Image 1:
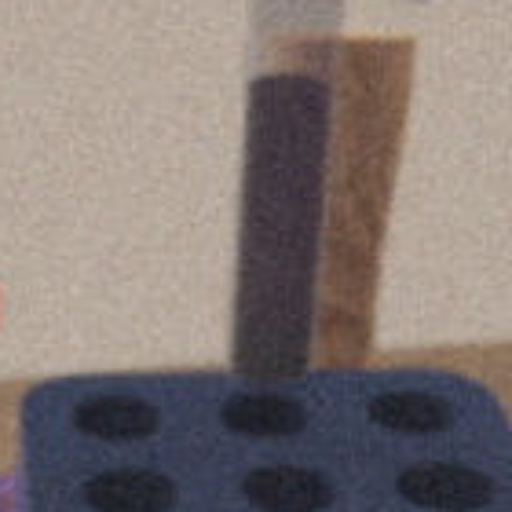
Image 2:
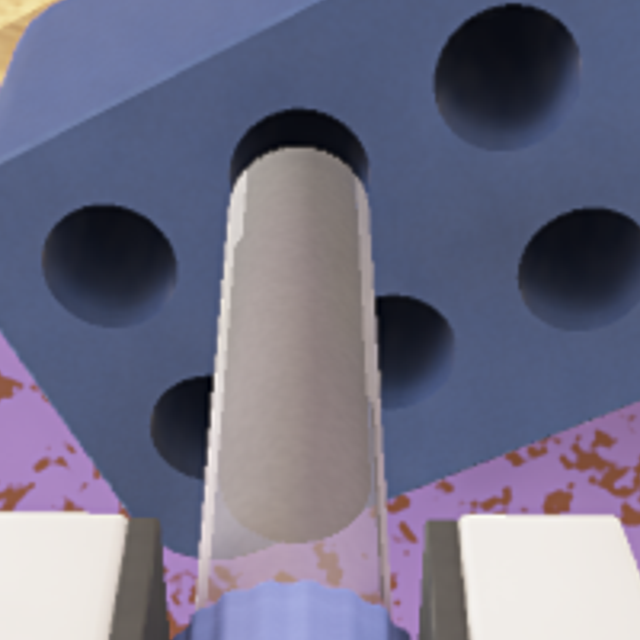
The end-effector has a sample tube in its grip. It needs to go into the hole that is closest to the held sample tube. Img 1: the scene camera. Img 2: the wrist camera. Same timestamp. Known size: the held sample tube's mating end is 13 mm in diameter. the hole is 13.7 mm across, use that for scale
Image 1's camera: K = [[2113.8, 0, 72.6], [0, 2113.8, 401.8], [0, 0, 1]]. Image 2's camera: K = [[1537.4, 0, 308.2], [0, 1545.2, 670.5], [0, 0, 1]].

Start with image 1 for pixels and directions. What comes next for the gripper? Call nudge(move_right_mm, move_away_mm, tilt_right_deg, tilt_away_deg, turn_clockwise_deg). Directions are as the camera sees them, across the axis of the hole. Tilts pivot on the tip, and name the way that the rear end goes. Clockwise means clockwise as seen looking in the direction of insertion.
nudge(0.0, -0.1, 0, 0, 0)

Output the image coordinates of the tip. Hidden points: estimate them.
(268, 372)

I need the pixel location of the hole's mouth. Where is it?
(265, 414)

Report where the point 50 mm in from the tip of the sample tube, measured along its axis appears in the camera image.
(292, 36)

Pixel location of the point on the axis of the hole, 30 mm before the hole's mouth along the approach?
(278, 223)

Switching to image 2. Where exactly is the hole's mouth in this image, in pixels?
(300, 178)

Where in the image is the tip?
(299, 210)

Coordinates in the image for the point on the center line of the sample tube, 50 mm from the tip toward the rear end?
(294, 543)

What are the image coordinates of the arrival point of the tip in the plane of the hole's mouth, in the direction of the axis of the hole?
(300, 177)

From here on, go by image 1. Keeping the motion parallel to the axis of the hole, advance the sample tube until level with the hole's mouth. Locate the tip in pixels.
(265, 414)

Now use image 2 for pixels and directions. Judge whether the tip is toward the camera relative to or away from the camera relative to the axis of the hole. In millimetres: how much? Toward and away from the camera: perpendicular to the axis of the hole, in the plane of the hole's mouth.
toward, 0.1 mm
